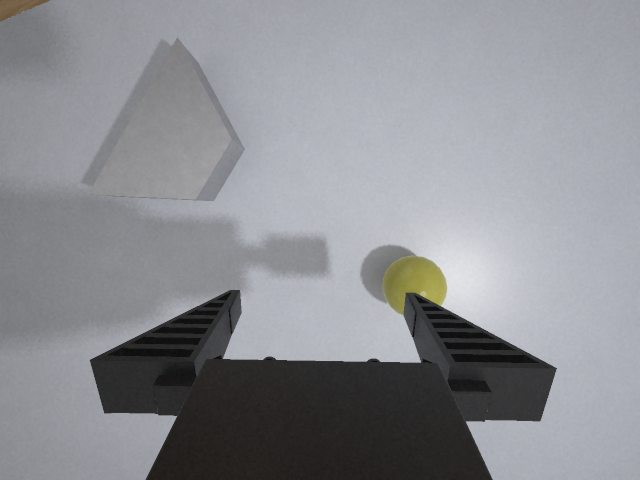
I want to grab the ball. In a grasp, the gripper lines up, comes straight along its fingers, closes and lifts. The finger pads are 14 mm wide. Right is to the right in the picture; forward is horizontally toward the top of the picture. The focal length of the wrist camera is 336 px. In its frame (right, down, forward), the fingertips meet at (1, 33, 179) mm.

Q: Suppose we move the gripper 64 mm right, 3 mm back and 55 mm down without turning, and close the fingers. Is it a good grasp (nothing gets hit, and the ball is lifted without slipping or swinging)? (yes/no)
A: yes

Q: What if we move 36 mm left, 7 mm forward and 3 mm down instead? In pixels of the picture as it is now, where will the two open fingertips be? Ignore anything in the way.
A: (175, 286) and (335, 289)

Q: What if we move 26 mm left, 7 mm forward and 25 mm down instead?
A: (208, 278) and (352, 280)
